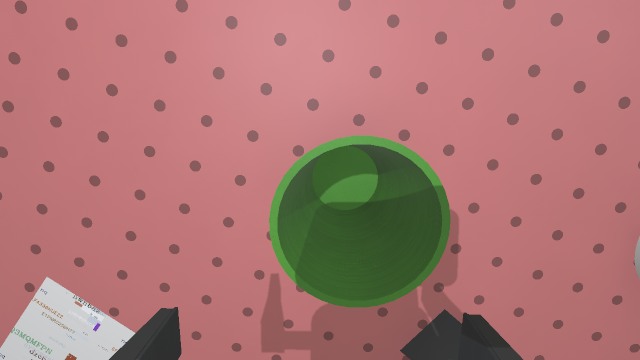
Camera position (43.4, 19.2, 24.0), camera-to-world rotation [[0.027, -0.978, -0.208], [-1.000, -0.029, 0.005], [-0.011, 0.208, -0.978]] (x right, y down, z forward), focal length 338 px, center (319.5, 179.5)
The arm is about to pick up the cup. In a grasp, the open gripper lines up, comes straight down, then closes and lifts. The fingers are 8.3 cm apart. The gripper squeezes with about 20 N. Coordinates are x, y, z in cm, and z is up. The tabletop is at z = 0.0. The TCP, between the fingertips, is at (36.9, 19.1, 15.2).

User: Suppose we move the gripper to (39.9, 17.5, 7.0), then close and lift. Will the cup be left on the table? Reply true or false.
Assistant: false

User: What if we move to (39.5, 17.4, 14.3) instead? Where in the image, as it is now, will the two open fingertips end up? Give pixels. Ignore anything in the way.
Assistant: (240, 238) and (513, 243)
